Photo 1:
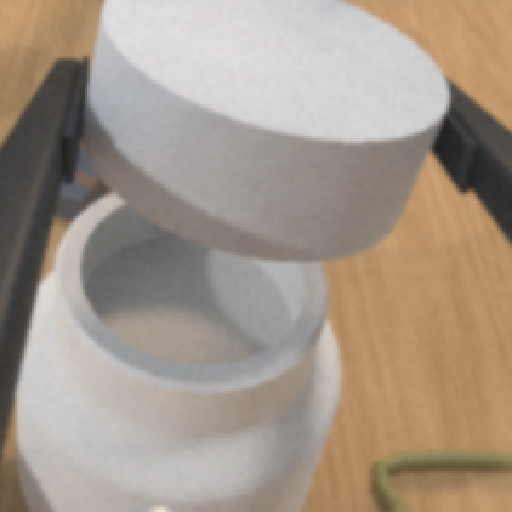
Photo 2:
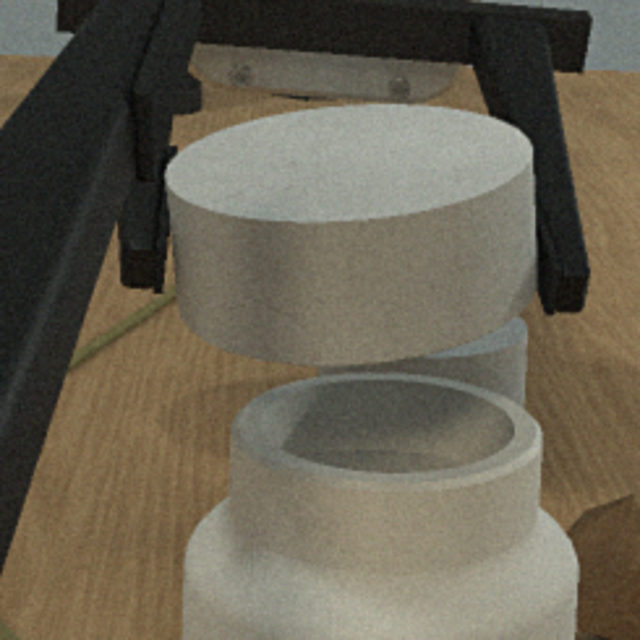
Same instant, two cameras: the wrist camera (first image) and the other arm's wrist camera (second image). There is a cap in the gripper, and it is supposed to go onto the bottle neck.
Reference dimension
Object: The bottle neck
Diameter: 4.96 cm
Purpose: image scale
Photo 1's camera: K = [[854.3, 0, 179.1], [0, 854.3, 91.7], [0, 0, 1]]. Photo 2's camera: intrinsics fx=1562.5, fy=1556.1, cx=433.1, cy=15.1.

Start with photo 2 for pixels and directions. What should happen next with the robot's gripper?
Swing the cap's back end 5.5° right and 7.0° to the far side, pivoting on its bottom. Move the cap 0.53 cm right and 0.57 cm to the far side. Then push it straight on.
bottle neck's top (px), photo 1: [193, 268]
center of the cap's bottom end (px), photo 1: [243, 152]
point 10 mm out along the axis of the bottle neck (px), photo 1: [200, 229]
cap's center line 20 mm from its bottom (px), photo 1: [274, 48]
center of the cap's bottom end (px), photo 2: [358, 287]
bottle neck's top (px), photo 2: [387, 422]
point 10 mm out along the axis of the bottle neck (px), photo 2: [389, 361]
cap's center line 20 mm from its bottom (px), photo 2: [350, 164]
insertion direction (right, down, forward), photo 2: [-0.04, 0.99, 0.10]
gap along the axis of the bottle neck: 2.37 cm
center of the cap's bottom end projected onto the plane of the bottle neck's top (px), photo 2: [353, 434]
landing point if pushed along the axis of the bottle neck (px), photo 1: [224, 250]
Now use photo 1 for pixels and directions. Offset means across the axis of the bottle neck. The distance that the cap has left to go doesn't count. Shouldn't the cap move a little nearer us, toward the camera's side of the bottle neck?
Yes
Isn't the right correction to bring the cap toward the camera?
Yes
